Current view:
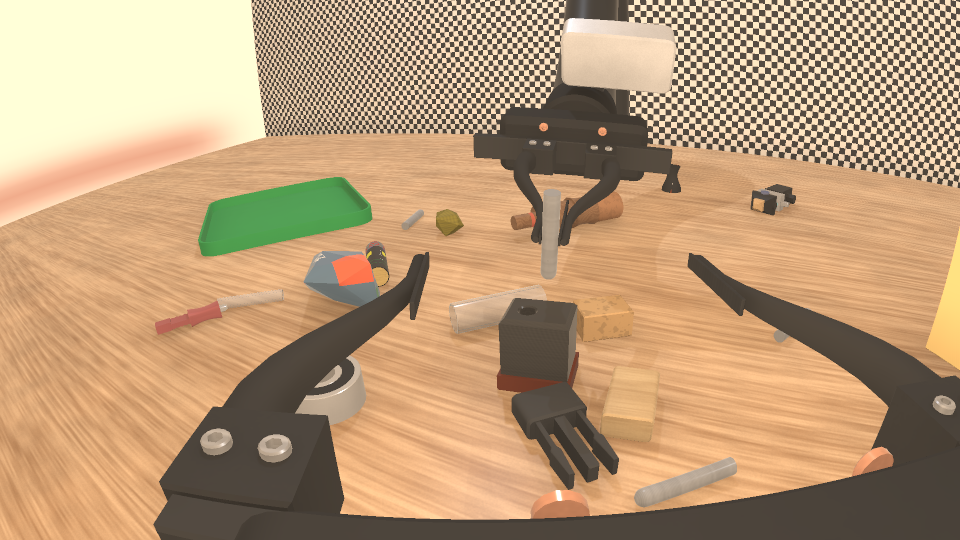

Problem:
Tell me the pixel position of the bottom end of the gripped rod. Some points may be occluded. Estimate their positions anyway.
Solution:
(548, 278)
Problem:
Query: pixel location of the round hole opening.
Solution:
(527, 310)
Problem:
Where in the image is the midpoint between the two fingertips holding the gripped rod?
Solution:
(549, 241)
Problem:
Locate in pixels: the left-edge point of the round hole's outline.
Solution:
(518, 310)
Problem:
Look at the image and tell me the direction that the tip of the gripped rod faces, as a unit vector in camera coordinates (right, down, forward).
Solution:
[0.03, 0.83, 0.55]
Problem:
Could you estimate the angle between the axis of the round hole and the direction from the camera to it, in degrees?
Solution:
62
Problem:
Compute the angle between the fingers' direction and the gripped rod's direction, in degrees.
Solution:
90
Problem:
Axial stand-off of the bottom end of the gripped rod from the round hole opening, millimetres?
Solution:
10 mm
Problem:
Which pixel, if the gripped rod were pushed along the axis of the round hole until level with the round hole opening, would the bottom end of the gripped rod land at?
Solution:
(548, 299)
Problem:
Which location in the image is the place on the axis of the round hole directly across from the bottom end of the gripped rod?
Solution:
(527, 288)
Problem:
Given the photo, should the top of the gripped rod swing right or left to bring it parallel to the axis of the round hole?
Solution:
left
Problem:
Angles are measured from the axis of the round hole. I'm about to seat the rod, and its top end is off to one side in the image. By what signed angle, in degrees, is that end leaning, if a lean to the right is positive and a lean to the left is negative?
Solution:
2°
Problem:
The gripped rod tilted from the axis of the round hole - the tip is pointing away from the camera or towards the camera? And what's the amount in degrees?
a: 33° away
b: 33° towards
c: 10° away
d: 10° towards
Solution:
c
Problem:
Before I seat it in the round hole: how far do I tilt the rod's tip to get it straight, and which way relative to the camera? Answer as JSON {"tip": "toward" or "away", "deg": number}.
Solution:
{"tip": "toward", "deg": 10}
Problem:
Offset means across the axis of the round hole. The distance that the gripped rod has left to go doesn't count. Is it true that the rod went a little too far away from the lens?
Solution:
Yes
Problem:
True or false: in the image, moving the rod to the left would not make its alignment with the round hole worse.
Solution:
True
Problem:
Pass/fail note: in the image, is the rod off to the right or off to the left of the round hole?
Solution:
Off to the right
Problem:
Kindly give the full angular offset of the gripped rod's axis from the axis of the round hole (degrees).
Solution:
10
